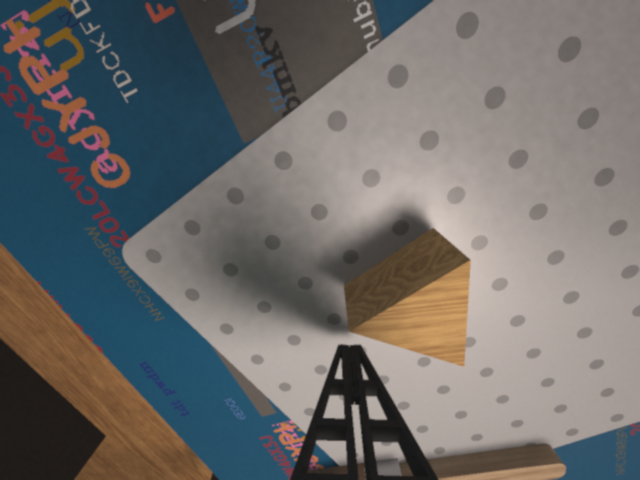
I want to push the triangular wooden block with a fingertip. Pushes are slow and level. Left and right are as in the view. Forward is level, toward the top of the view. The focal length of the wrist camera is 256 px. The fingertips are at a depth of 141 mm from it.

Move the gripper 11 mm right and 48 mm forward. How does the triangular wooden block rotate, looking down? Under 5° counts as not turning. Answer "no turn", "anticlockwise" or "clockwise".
clockwise

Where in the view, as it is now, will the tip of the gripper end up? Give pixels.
(377, 271)
